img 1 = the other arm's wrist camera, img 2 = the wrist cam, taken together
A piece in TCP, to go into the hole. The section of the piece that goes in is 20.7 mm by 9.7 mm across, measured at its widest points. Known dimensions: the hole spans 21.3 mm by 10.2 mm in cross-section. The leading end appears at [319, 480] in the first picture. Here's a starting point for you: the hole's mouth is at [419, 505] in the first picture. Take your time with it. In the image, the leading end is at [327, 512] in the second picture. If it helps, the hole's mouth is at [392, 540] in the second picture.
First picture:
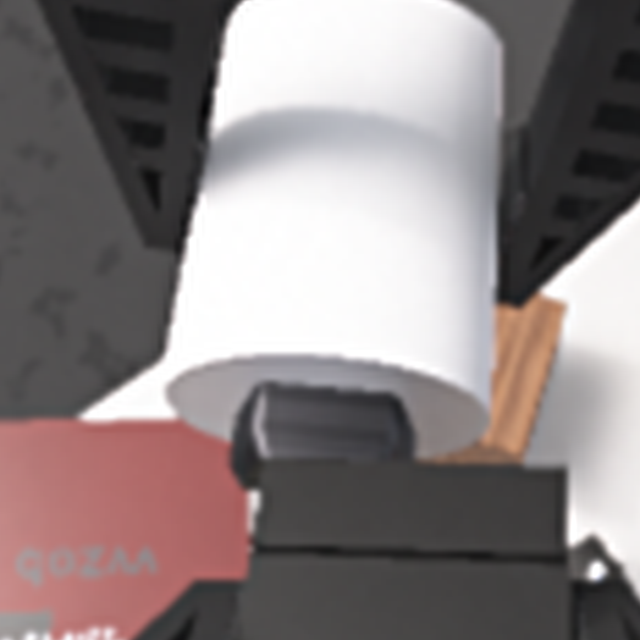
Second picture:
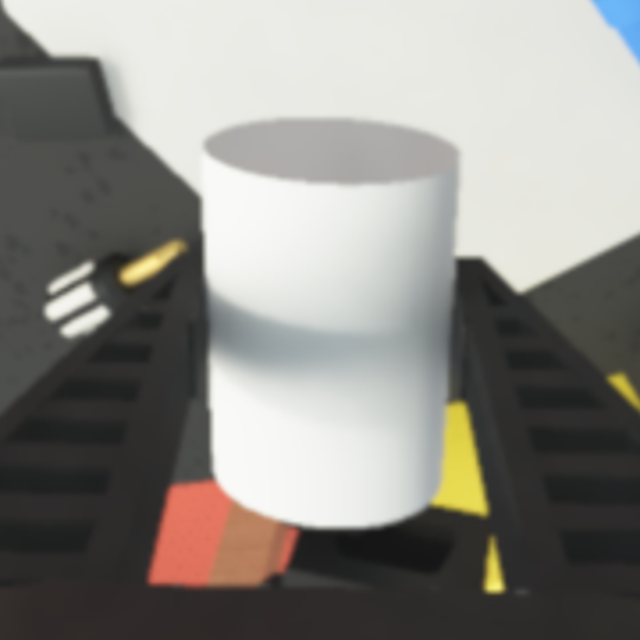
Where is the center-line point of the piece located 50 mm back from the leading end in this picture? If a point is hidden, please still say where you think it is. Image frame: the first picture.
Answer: [357, 132]
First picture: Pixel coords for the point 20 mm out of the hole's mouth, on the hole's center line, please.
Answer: [429, 347]
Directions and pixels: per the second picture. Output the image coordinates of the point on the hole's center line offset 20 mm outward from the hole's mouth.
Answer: [395, 440]
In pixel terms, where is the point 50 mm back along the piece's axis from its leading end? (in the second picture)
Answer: [329, 243]
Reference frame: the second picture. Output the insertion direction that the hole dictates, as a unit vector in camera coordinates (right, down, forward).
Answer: [0.00, 0.94, 0.33]
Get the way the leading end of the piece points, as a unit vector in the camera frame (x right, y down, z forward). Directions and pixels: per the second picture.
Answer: [0.00, 0.94, 0.33]
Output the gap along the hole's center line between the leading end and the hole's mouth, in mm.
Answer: 2.7 mm
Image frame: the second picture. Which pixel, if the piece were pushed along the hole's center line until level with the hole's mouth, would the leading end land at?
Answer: [327, 525]
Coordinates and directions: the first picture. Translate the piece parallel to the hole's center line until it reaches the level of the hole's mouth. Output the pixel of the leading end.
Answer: [316, 503]
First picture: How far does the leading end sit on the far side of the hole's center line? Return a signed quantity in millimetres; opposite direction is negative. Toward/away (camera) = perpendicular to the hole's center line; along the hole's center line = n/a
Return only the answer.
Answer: +1.6
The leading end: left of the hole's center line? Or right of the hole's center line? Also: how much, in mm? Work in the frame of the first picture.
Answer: left, 10.9 mm
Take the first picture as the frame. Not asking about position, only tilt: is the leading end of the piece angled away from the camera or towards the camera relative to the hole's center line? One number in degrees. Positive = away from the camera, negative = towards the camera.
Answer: 0
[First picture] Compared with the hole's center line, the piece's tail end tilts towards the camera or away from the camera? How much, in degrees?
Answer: 0 deg
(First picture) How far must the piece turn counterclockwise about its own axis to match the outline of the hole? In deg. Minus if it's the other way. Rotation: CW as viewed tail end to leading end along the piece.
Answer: -7
